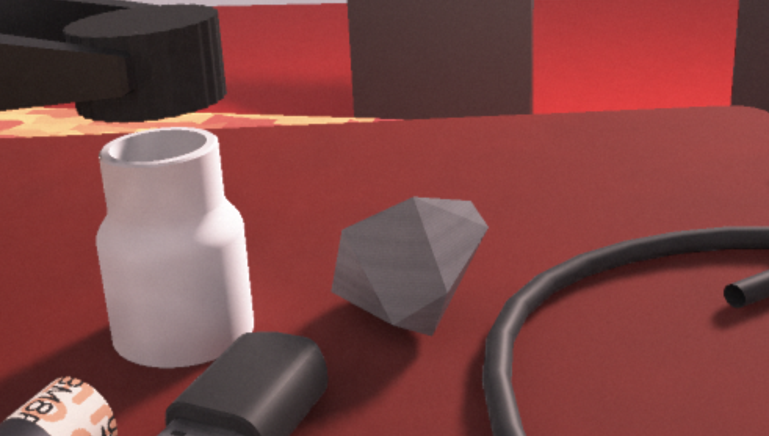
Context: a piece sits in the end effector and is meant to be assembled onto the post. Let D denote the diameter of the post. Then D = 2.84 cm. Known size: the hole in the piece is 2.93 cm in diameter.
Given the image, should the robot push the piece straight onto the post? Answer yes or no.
Yes. It's lined up and straight, so slide it straight on.
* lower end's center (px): (151, 100)
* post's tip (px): (157, 145)
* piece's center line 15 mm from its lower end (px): (143, 36)
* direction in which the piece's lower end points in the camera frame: [0.11, 0.93, 0.35]
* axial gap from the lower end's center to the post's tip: 11 mm
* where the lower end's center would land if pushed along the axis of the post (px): (157, 145)
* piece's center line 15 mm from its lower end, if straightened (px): (143, 36)
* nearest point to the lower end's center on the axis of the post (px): (151, 100)
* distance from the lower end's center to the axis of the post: 0 mm
